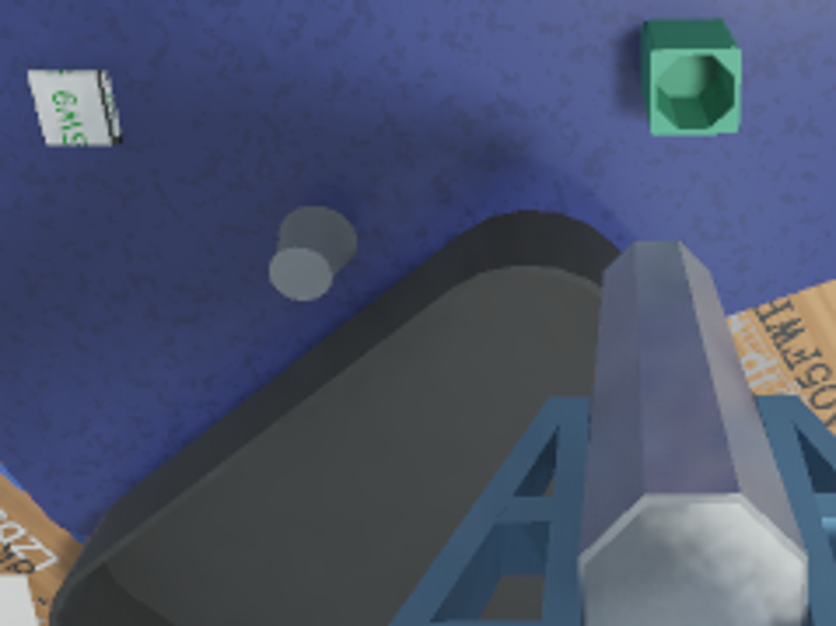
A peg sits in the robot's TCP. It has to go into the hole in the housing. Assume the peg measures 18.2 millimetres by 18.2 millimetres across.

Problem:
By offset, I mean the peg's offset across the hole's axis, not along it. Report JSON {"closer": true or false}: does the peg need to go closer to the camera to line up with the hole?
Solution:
{"closer": true}
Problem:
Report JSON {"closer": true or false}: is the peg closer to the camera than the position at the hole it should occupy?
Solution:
{"closer": false}
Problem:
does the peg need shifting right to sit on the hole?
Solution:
yes
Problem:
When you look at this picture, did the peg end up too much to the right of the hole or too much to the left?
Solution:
left
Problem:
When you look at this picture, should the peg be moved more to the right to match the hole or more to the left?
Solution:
right
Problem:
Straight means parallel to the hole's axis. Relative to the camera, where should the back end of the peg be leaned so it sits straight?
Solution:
Away from the camera
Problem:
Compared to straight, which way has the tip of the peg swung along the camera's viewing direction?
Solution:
Away from the camera
